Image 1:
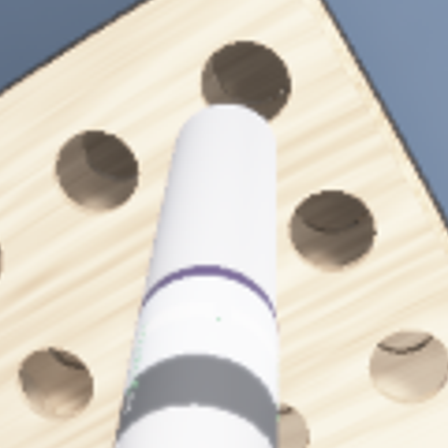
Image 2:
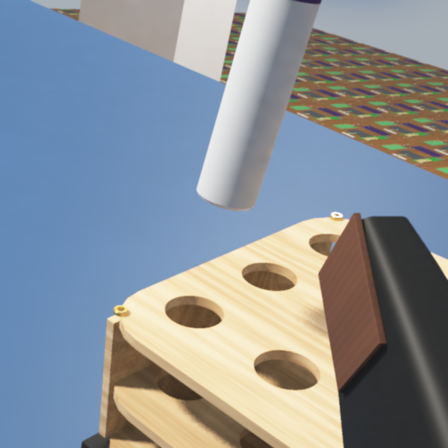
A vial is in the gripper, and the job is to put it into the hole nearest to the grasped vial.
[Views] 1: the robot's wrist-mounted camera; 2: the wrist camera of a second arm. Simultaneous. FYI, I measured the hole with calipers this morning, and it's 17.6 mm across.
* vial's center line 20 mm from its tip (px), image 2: (246, 129)
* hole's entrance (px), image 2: (194, 311)
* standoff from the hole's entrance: 37 mm
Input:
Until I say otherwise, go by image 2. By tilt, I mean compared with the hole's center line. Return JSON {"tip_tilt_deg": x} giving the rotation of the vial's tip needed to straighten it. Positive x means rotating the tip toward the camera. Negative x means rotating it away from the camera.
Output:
{"tip_tilt_deg": -6}
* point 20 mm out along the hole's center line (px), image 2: (202, 252)
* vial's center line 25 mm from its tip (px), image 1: (218, 217)
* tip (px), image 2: (225, 199)
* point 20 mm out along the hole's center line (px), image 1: (236, 104)
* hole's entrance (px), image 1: (244, 85)
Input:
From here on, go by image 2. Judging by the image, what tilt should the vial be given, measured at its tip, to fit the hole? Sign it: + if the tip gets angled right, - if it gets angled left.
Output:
8°
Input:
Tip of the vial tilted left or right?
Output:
Left
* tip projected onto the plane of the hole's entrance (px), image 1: (242, 106)
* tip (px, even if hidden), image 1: (225, 149)
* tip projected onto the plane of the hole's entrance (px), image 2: (208, 311)
